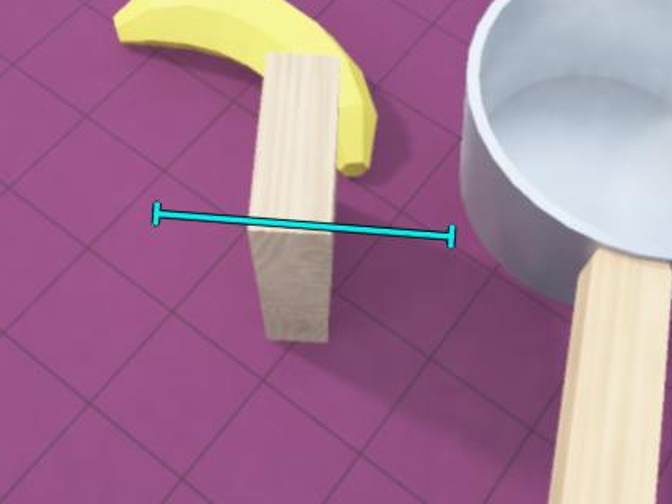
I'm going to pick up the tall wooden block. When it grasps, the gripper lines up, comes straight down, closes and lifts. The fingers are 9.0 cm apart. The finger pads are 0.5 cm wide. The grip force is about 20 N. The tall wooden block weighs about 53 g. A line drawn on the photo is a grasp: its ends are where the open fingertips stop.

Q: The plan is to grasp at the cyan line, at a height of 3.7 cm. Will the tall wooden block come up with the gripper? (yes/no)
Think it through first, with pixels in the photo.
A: Open fingertips: (156, 213) and (451, 236)
Way in: clear.
The fingers overlap it by 4.4 cm from their tips.
Width at the pads: 1.9 cm
Once gripped, the pads press on it head-on.
Weight: about 53 g
Center of mass: (300, 212), 0.3 cm horizontally from the middle of where it's gripped
The pads can hold that.
Answer: yes
